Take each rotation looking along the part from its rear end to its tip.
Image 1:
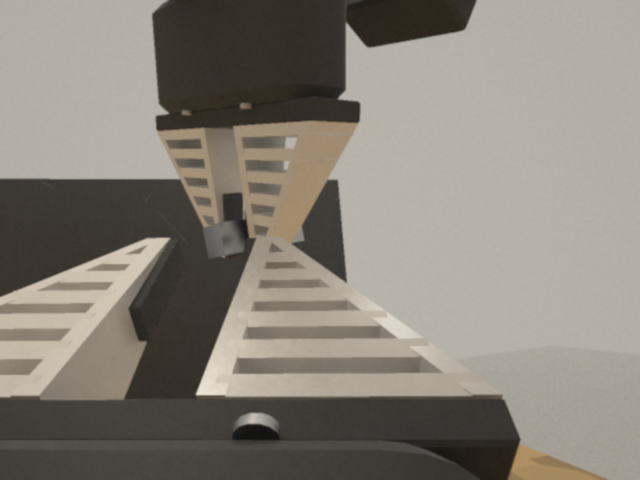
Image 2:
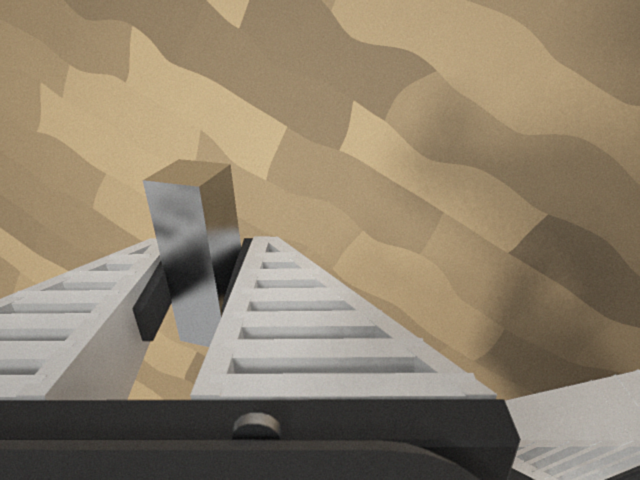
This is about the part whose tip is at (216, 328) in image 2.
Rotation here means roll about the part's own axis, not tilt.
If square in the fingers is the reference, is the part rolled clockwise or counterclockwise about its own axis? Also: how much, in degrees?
17 degrees clockwise
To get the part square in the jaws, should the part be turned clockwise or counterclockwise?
Counterclockwise
